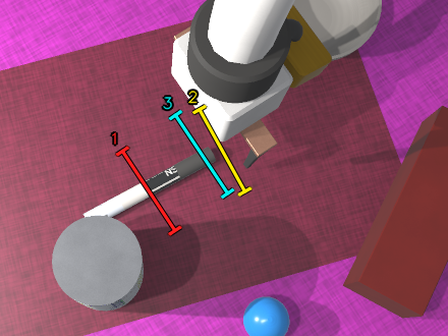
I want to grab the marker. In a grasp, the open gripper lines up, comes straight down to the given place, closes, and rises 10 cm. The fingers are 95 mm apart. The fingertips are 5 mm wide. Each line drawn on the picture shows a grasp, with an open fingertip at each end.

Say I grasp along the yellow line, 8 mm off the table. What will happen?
The fingers miss it, and close on air.
